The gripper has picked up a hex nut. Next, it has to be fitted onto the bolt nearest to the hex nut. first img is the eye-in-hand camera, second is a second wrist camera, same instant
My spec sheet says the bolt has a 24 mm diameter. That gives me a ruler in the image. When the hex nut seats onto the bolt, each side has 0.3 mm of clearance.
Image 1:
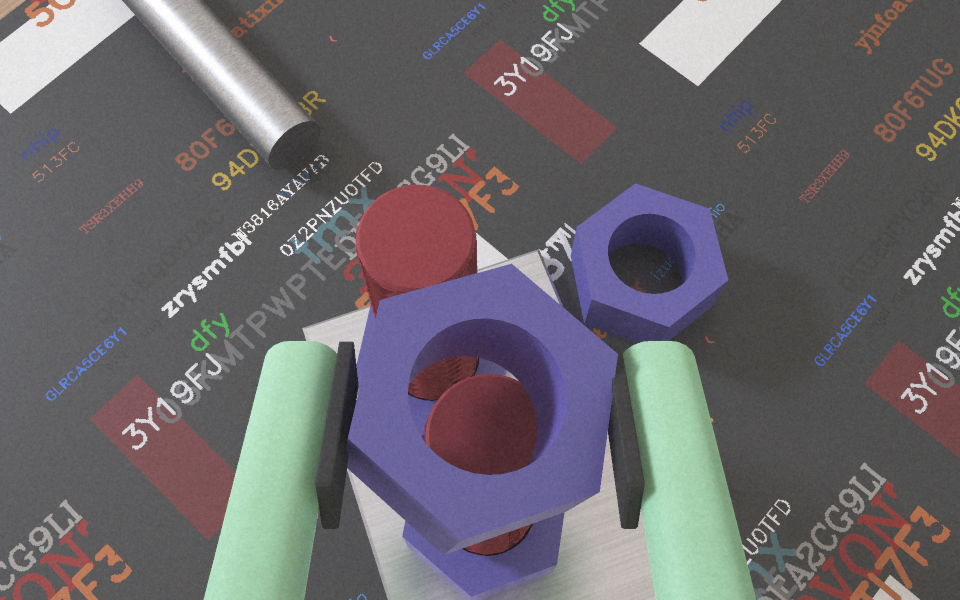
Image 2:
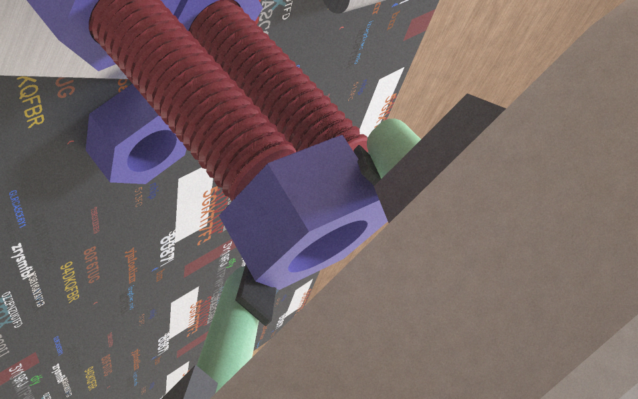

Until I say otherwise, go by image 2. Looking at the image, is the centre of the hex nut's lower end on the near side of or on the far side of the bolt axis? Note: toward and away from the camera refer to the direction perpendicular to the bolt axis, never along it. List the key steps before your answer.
Image 2: leading end at (290, 185), bolt at (265, 177)
Image 1: leading end at (467, 424), bolt at (489, 434)
Let g be the gap along the axis, d the offset away from image 2's camera, and s the offset to the right in image 2
s ≈ 3.8 mm
In image 2 it looks 6.2 mm out along the axis: 0.92 g + 0.4 d = 6.2
In image 1 it looks 1.6 mm out along the axis: 0.23 g + 0.96 d + 0.17 s = 1.6
Solving: g = 7.0 mm, d = -0.7 mm
Answer: Near side
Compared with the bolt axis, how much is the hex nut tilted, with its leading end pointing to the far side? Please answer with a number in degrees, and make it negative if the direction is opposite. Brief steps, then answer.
If it were straight, the hex nut would be seen about 68° from end-on
It's seen about 70° from end-on
Its tail end leans 70 - 68 = 2° to the far side, so its leading end points to the near side
Answer: -2
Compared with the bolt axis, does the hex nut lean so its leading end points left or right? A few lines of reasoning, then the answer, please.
Leading end at (290, 185)
20 mm back along its center line: (327, 245)
If it were straight, that would be at (337, 238)
The difference has a component of 12.4 px left
At about 3.77 px/mm, that's 12.4 / 3.77 = 3.3 mm
Its tail end leans asin(3.3 / 20) = 9° that way, so its leading end points right
Answer: Right
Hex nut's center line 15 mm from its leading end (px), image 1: (482, 403)
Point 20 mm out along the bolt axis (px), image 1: (490, 405)
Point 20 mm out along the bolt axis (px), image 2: (310, 229)
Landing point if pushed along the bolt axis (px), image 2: (275, 167)
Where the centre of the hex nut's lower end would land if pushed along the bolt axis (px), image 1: (468, 434)
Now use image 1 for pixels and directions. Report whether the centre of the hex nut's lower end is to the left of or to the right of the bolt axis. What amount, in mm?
3.9 mm left
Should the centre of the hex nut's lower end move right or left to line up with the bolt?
Right
